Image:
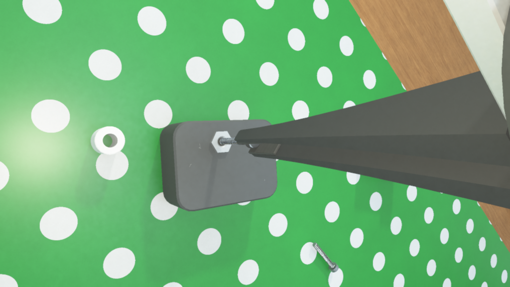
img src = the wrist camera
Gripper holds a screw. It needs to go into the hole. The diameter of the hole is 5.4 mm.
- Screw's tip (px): (222, 141)
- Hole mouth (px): (222, 141)
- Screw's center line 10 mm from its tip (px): (231, 141)
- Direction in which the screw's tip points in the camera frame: [-0.58, 0.00, 0.82]
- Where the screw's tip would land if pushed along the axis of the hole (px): (220, 141)
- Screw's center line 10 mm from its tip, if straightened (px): (230, 140)
